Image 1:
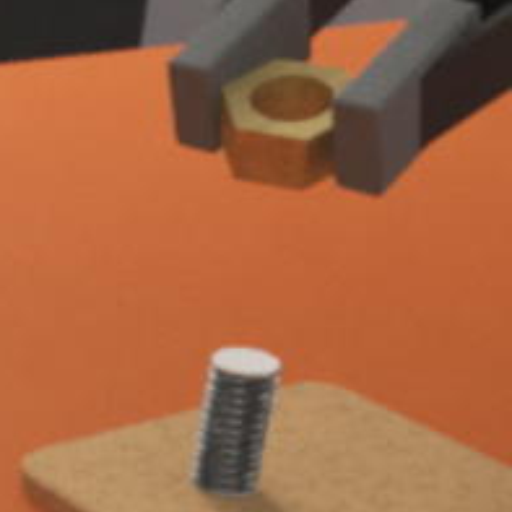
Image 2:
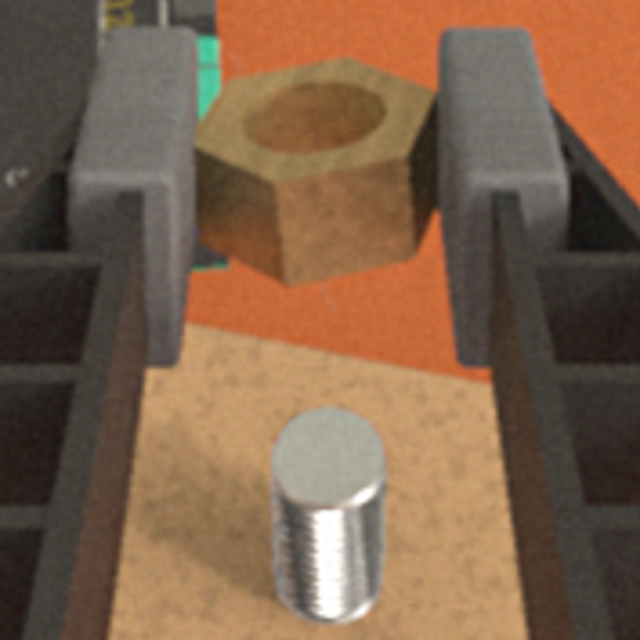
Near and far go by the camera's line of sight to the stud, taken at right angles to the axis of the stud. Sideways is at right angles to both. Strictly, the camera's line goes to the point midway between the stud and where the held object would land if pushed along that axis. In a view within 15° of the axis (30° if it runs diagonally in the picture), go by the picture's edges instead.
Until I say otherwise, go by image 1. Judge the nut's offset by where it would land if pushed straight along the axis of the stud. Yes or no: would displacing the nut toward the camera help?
No

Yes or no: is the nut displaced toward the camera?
Yes

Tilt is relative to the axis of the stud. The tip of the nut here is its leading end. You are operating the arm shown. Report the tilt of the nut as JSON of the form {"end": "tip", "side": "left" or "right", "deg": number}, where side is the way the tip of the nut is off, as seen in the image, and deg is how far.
{"end": "tip", "side": "right", "deg": 5}

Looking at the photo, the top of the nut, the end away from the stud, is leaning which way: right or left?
left

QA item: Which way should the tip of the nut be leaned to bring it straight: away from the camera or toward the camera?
The tip should be leaned 21° toward the camera.

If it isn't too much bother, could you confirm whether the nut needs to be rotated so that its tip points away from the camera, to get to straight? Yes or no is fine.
No
